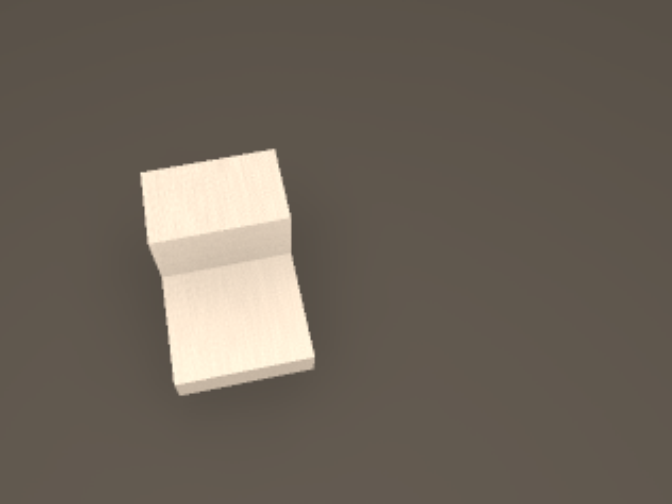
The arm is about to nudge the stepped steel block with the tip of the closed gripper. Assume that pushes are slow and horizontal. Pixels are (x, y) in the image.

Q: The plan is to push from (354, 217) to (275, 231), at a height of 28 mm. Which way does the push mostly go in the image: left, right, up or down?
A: left

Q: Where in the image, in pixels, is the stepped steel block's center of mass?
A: (224, 254)

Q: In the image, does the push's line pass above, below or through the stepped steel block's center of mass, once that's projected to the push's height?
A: Through it

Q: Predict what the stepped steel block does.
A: It slides along with almost no turn.
